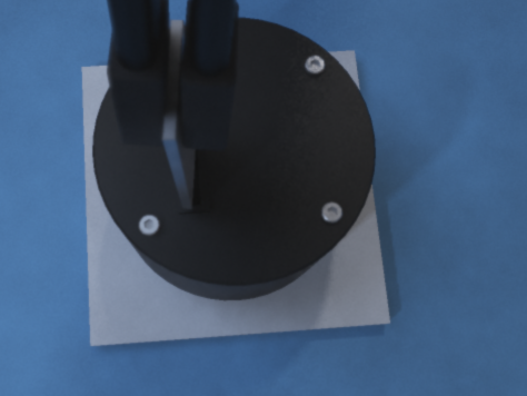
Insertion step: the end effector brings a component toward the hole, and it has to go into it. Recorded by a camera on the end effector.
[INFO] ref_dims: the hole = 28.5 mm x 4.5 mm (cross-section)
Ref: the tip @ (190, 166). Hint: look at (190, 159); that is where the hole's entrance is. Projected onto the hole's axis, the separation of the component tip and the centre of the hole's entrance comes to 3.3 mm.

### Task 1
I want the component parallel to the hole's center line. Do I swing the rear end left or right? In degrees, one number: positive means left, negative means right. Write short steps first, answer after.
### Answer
Tip at (190, 166)
50 mm back along its center line: (175, 87)
If it were straight, that would be at (180, 87)
The difference has a component of 5.2 px left
At about 4.68 px/mm, that's 5.2 / 4.68 = 1.1 mm
Its rear end leans asin(1.1 / 50) = 1° that way, so its tip points right
So: -1

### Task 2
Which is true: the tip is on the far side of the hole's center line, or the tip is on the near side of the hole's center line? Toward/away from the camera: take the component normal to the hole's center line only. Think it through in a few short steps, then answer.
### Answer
Tip at (190, 166), hole at (190, 159)
Gap along the axis ≈ 3.3 mm
Pushed straight in, it lands at (190, 170)
Its miss has a component of 10.5 px to the near side
Scale that way ≈ 3.06 px/mm
Offset = 10.5 / 3.06 = 3.4 mm
So: near side

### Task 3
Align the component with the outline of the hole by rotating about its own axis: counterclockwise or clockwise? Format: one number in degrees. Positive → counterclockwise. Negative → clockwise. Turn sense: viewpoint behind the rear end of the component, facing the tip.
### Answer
+7

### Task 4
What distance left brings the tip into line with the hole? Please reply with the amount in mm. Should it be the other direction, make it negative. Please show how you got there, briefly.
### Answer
Tip at (190, 166), hole at (190, 159)
Gap along the axis ≈ 3.3 mm
Pushed straight in, it lands at (190, 170)
Its miss has a component of 1.3 px left
Scale that way ≈ 3.2 px/mm
Offset = 1.3 / 3.2 = 0.4 mm
So: -0.4

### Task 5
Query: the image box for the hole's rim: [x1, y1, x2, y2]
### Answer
[180, 116, 200, 204]

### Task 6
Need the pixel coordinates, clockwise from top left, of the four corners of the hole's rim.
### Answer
(180, 117), (194, 116), (200, 203), (186, 204)

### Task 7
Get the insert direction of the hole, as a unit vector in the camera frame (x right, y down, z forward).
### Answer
[-0.01, 0.18, 0.98]

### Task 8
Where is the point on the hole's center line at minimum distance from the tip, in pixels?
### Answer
(190, 156)
